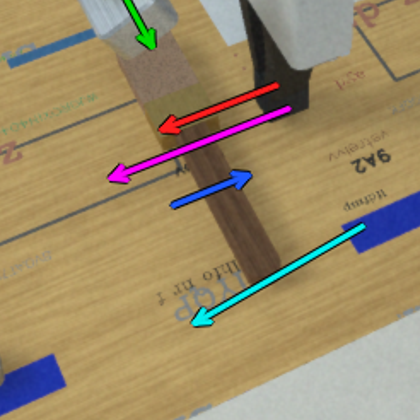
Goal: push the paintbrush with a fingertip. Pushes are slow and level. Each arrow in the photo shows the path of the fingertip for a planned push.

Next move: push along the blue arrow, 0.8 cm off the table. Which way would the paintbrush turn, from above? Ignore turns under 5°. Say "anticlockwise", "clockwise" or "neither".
anticlockwise
